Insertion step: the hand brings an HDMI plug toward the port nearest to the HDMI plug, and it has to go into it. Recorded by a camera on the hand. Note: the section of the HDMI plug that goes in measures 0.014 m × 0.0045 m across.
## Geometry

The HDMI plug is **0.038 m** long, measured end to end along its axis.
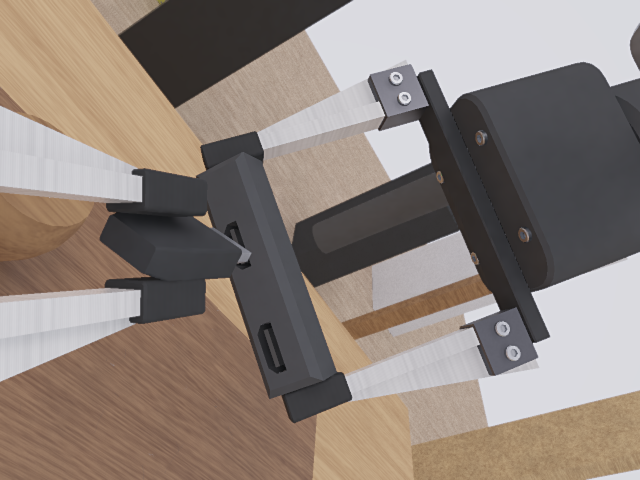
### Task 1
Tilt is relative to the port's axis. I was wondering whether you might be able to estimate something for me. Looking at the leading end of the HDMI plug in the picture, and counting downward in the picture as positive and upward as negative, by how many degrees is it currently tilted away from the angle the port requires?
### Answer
-3°
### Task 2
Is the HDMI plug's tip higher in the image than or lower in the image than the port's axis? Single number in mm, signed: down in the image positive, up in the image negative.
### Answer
0.5
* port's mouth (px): [236, 246]
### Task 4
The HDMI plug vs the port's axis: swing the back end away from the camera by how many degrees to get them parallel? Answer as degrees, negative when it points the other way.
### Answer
-4
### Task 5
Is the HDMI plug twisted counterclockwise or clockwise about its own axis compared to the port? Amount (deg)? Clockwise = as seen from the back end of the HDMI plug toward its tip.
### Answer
counterclockwise, 38 degrees
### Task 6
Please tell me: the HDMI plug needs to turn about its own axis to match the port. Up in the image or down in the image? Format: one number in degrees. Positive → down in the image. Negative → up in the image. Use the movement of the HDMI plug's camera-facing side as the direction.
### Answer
38
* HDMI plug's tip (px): [229, 247]
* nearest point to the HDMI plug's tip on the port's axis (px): [216, 243]
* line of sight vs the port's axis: 28 degrees
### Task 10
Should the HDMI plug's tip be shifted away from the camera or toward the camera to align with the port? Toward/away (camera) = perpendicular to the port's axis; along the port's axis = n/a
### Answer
away
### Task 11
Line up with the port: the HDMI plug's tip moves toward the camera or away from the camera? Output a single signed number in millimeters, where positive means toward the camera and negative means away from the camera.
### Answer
-4.2
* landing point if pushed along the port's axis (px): [248, 249]
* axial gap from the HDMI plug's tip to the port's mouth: 11.7 mm
